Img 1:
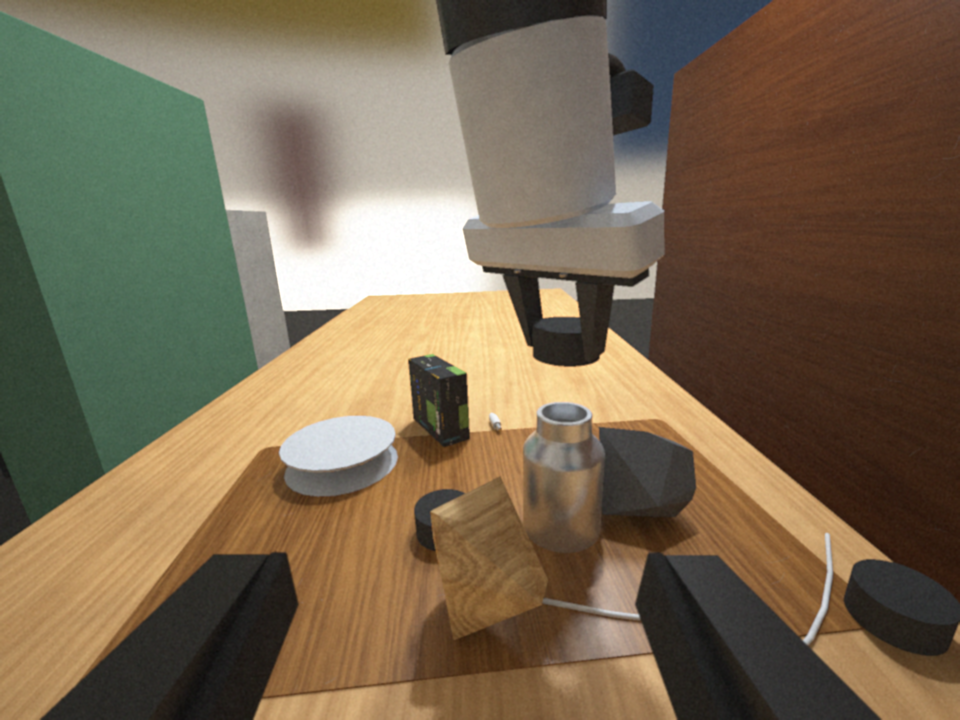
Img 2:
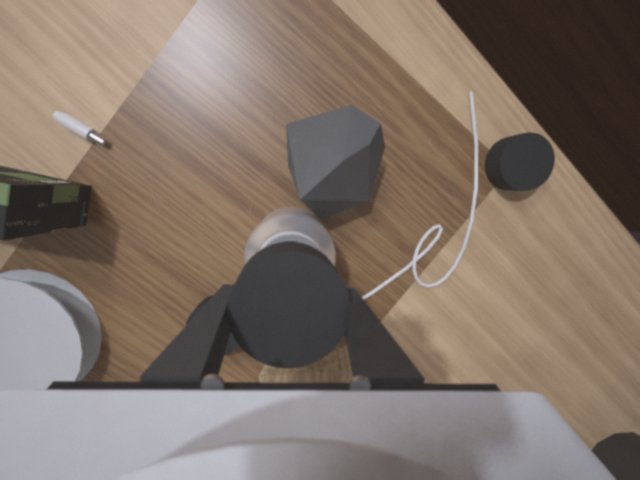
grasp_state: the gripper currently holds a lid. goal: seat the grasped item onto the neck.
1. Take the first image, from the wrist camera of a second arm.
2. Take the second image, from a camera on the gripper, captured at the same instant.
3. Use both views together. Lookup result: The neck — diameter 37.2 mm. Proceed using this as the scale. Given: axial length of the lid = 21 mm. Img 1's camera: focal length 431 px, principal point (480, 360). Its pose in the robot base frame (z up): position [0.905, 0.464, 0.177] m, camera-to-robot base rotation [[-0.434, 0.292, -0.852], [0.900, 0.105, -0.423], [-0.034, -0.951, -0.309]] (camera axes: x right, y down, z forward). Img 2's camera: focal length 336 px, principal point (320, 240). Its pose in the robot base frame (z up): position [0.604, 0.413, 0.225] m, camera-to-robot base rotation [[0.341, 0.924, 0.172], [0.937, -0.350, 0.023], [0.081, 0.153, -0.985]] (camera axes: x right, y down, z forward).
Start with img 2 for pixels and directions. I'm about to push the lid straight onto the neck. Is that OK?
Yes. It's lined up and straight, so guide it straight on.
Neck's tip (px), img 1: (564, 412)
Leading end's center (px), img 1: (565, 355)
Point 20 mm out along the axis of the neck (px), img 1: (565, 384)
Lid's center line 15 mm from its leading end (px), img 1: (566, 333)
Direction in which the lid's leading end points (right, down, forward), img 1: [0.02, 0.95, 0.32]
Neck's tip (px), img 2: (290, 269)
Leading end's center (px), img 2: (289, 292)
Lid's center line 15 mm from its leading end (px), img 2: (289, 305)
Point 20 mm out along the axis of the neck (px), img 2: (290, 279)
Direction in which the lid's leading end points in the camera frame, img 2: [-0.10, -0.16, 0.98]
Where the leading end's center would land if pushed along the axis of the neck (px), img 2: (290, 269)
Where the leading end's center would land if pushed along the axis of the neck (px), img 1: (564, 412)
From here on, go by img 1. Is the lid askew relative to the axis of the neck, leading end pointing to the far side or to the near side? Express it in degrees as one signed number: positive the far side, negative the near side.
1
